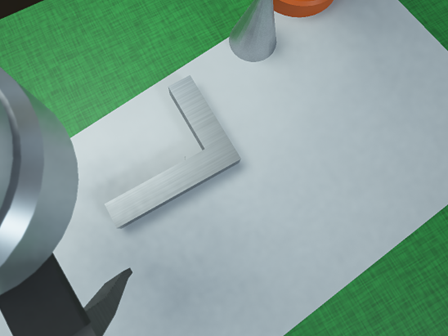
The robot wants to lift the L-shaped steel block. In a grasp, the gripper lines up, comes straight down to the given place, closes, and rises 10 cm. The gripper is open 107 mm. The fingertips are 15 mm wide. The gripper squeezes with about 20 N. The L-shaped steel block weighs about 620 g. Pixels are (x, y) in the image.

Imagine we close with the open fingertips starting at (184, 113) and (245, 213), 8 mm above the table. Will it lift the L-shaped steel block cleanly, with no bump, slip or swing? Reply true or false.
false
